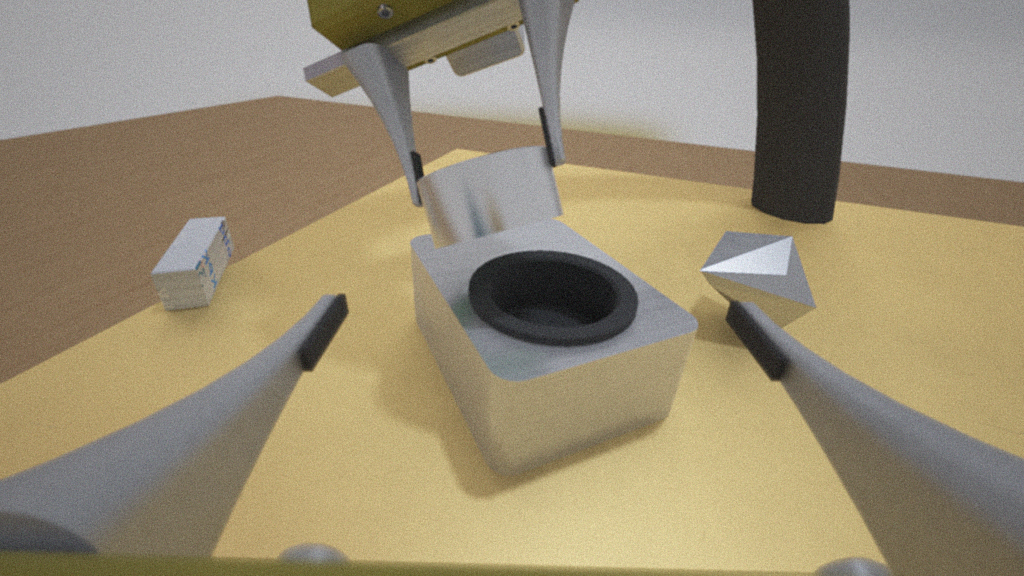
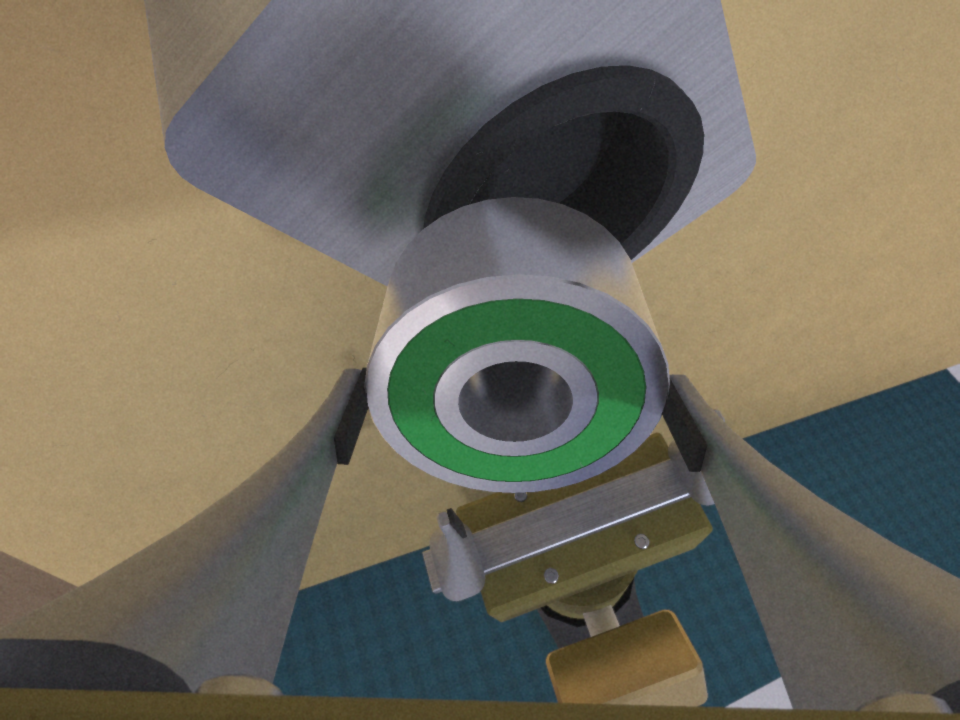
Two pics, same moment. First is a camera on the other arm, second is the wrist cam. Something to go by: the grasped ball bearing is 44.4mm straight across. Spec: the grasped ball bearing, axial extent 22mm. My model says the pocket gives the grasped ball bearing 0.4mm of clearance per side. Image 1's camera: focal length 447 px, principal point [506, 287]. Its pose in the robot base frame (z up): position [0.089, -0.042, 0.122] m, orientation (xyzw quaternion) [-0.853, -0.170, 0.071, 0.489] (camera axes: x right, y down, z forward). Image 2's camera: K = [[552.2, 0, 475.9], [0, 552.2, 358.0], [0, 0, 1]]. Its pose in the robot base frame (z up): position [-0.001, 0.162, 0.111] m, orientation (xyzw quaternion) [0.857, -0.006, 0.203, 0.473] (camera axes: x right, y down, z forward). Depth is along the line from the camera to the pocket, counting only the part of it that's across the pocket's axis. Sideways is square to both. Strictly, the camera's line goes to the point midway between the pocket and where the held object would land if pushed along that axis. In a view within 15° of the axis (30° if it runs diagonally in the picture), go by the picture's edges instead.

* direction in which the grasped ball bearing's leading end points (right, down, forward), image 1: [0.25, 0.96, 0.13]
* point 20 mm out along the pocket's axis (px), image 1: [558, 234]

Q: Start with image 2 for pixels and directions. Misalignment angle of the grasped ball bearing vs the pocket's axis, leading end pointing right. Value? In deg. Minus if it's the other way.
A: +11.3

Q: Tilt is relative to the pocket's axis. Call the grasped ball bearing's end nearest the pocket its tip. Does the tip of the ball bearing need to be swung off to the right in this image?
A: No.
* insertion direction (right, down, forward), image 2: [-0.35, -0.81, 0.47]

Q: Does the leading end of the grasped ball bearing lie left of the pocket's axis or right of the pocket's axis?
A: left

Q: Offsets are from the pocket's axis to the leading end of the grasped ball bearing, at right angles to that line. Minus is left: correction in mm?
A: 17.9 mm
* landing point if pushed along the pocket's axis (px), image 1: [497, 279]

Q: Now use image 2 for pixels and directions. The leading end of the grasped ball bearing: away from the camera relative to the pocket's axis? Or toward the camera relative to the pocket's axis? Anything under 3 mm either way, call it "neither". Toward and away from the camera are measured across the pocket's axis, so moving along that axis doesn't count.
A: toward

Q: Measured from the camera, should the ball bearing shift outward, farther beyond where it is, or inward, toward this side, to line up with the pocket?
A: Outward
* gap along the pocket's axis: 18.4 mm
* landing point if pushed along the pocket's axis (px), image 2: [475, 241]
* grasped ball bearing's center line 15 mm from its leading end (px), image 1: [487, 187]
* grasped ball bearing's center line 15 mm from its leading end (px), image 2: [513, 372]
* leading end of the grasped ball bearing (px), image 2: [511, 315]
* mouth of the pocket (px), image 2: [567, 218]

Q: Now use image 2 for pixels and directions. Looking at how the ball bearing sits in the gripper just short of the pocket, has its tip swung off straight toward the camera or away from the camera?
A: Its tip has swung 26.6° away from the camera.

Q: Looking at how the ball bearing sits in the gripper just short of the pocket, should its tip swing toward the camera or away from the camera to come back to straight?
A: Its tip should swing 26.6° toward the camera.
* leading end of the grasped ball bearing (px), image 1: [499, 231]
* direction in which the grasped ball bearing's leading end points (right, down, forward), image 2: [0.02, -0.65, 0.76]
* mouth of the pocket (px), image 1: [552, 287]
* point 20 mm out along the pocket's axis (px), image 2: [614, 293]

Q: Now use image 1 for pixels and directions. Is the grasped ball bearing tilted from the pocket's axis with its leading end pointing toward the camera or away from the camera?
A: toward

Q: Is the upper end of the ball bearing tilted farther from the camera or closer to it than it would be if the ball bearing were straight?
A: farther
